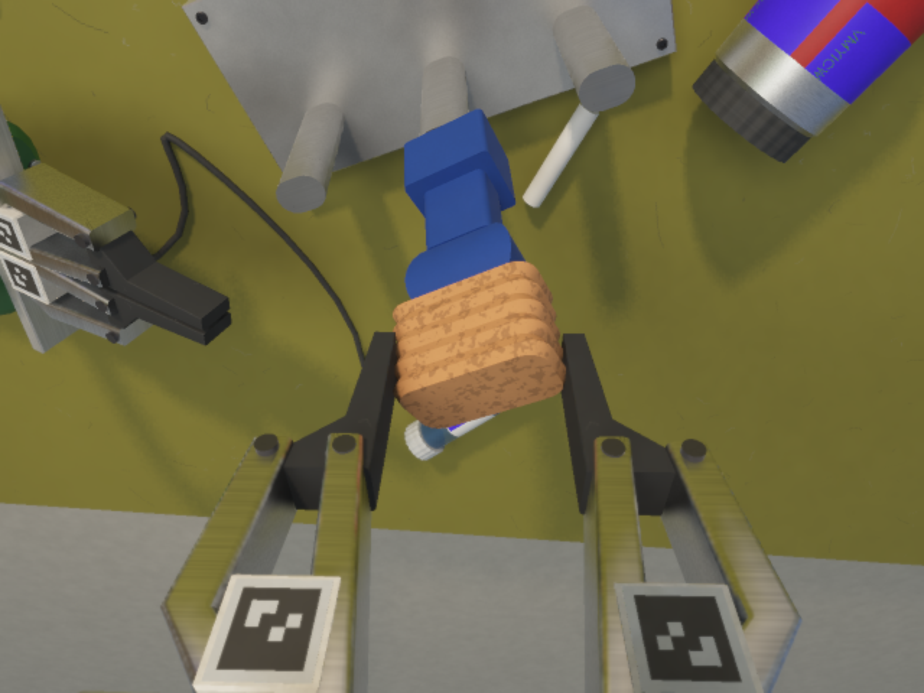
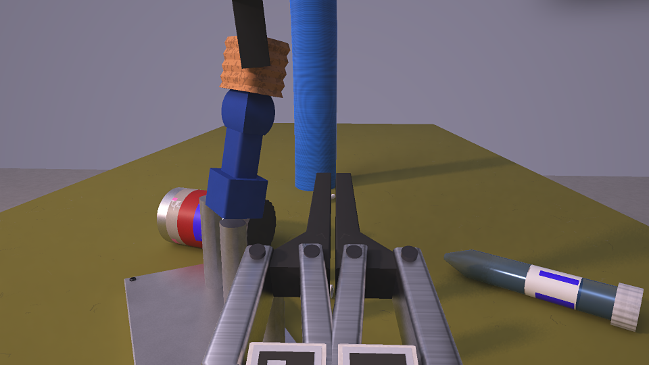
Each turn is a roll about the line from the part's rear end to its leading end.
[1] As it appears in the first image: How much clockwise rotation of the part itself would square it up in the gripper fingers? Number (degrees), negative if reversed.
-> +25.2
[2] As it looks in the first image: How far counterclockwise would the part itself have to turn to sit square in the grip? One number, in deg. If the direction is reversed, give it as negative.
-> -25.2
